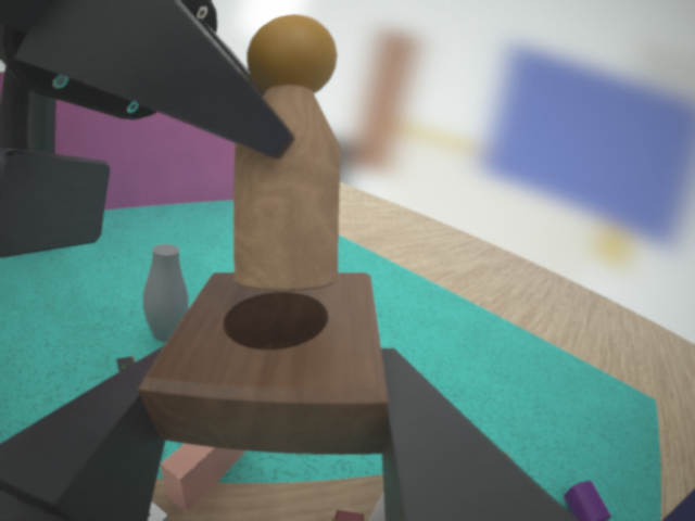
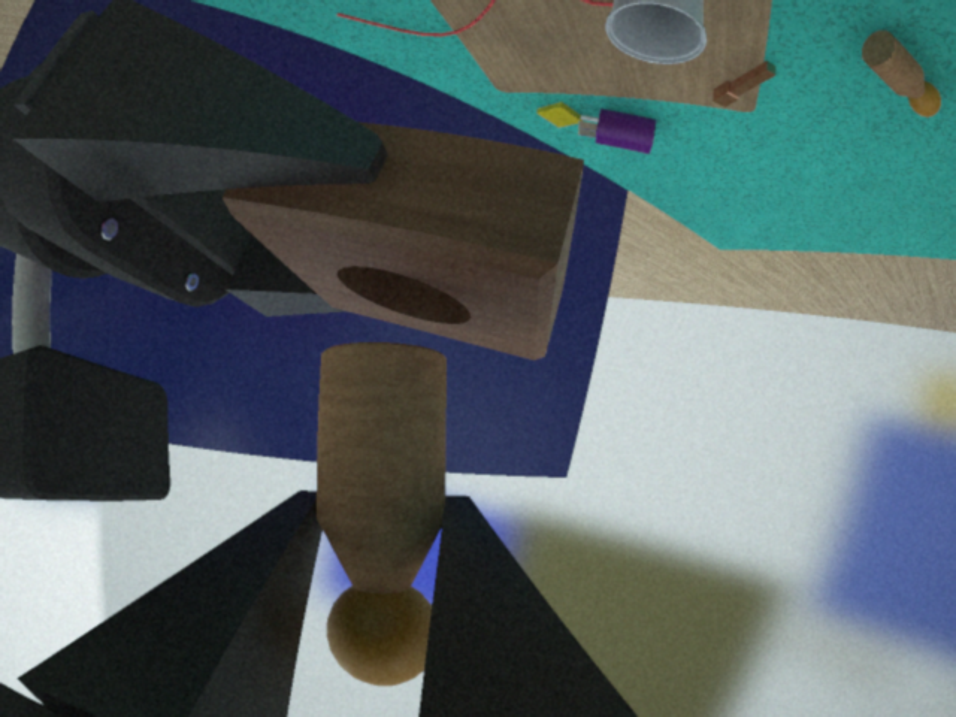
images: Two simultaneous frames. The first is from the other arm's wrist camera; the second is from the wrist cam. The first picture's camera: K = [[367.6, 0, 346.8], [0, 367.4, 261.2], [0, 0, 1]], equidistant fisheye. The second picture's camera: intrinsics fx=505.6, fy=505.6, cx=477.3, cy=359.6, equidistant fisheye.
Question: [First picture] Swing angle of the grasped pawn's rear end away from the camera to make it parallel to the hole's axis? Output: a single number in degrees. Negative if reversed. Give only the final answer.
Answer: -16

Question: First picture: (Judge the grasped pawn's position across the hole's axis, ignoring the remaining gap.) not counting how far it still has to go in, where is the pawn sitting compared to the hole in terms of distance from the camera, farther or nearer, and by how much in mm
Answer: nearer, 1.9 mm

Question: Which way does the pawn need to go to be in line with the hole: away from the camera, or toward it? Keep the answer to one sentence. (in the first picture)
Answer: It needs to go away from the camera.

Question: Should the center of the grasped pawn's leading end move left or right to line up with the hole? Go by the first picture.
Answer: Left

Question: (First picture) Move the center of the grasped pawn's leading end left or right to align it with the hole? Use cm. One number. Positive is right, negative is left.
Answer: -0.35
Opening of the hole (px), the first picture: [275, 317]
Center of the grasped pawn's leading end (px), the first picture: [286, 280]
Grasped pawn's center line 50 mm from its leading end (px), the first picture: [291, 71]
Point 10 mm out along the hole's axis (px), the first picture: [271, 282]
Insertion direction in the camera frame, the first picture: [0.00, 0.91, 0.41]
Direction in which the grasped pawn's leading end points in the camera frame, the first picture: [-0.02, 0.99, 0.14]
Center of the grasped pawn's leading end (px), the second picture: [384, 356]
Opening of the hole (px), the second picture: [403, 297]
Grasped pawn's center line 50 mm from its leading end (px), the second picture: [382, 613]
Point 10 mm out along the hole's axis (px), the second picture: [386, 346]
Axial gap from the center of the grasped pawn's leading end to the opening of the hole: 1.13 cm
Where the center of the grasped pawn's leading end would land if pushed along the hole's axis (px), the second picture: [402, 302]
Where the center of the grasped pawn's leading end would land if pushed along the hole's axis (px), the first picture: [289, 320]
